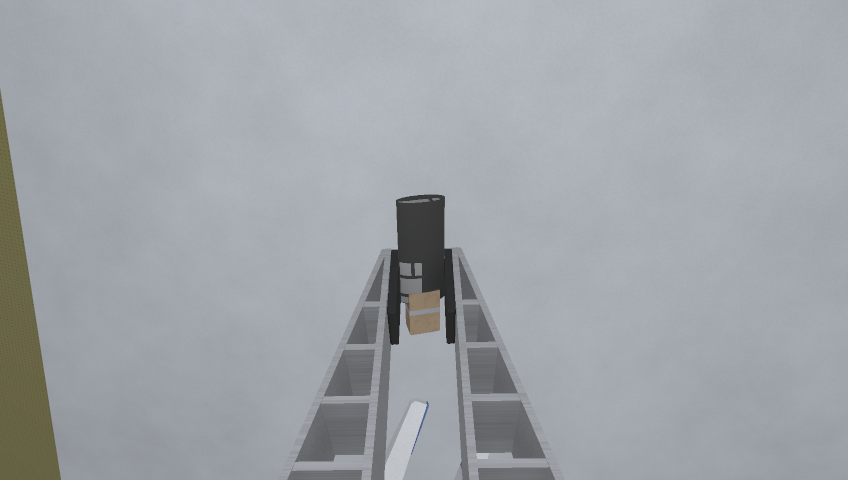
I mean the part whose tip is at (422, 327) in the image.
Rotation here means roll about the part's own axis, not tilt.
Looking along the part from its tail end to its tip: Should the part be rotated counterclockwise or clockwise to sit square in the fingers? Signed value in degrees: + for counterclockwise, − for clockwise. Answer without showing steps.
-14.5

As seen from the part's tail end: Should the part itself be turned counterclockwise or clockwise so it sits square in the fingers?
Clockwise

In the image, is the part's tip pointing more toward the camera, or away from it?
Away

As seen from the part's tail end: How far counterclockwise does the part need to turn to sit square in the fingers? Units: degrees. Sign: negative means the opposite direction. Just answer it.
-14.5

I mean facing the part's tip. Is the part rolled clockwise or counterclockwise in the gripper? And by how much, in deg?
Clockwise, 14.5°
